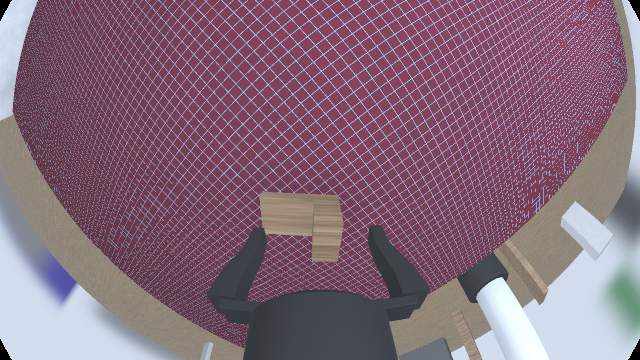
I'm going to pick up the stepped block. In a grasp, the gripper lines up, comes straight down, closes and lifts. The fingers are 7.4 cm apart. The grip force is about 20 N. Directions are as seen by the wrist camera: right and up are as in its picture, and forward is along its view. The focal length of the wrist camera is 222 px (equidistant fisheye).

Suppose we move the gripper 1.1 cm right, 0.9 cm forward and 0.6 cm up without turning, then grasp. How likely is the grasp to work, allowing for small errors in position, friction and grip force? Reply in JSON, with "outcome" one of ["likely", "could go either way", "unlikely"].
{"outcome": "unlikely"}

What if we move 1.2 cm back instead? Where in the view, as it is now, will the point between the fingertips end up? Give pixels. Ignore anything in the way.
(316, 240)

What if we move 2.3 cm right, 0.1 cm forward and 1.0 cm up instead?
(349, 221)
